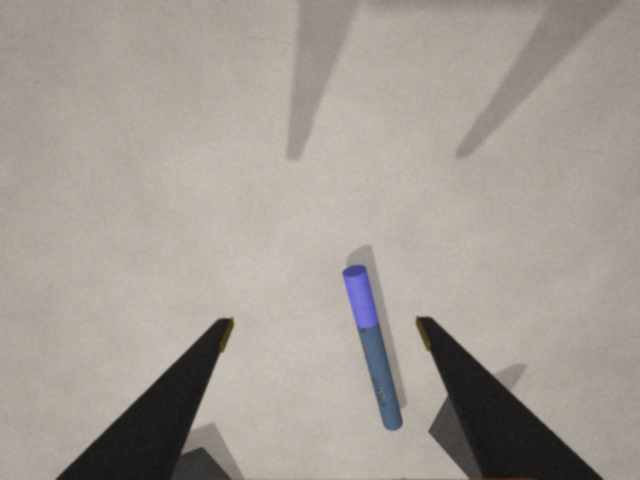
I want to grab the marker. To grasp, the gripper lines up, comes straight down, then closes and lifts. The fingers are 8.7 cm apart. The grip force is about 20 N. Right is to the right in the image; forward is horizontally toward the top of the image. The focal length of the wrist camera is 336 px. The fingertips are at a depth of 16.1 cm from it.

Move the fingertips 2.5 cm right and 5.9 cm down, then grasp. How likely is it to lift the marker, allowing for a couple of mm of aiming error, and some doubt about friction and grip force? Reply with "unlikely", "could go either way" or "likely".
unlikely

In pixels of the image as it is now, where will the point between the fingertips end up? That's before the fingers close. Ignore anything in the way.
(363, 267)

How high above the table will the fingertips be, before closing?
1.1 cm
